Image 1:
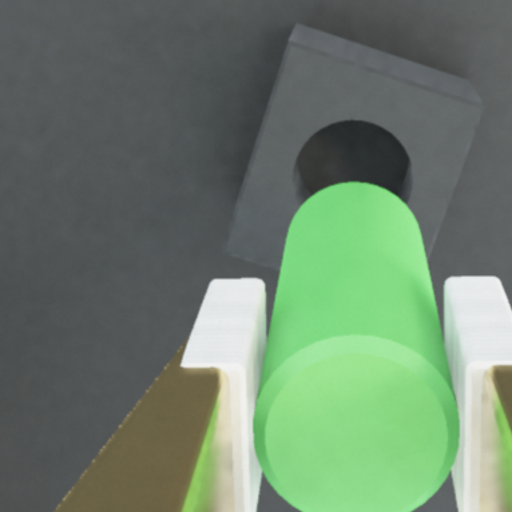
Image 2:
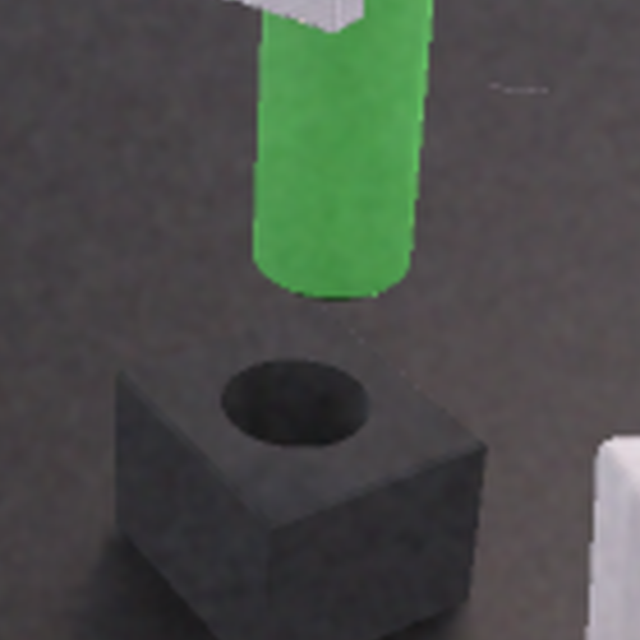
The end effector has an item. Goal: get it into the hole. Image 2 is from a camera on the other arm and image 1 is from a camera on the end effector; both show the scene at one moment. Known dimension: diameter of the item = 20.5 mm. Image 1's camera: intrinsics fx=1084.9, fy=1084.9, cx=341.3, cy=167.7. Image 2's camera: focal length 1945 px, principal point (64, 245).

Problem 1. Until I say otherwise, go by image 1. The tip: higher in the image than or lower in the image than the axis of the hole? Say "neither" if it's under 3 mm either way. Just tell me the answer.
lower
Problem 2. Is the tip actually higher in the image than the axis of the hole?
no
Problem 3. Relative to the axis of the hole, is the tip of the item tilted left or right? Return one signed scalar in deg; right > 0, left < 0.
0
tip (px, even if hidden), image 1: (354, 245)
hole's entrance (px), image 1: (353, 179)
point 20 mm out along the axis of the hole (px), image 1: (353, 210)
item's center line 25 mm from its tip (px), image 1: (354, 303)
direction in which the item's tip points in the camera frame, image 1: [0.01, -0.24, 0.97]
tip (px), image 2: (330, 263)
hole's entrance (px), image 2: (296, 402)
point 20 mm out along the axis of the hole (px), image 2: (302, 281)
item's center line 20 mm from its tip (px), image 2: (339, 129)
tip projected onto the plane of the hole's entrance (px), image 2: (321, 414)
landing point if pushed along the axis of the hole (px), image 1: (353, 202)
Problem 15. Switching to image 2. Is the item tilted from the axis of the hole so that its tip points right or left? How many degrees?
0°
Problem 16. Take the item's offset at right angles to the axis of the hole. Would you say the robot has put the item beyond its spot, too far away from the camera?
No
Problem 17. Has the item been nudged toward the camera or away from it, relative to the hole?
Toward it
